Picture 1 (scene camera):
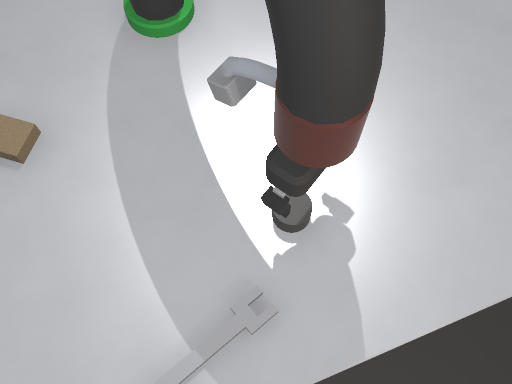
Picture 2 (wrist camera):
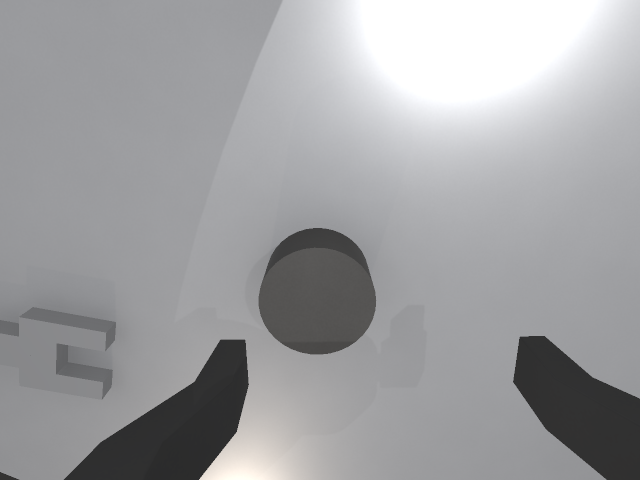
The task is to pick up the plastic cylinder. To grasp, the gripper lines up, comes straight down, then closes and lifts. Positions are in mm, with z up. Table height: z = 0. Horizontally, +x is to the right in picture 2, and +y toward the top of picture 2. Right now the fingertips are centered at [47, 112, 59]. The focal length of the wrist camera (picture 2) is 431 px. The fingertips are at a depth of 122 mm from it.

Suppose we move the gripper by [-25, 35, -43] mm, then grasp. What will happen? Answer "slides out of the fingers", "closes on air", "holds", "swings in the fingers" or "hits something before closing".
closes on air

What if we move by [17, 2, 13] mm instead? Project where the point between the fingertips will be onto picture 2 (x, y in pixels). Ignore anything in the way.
[455, 384]

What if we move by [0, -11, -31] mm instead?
[368, 339]

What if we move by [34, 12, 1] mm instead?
[510, 324]
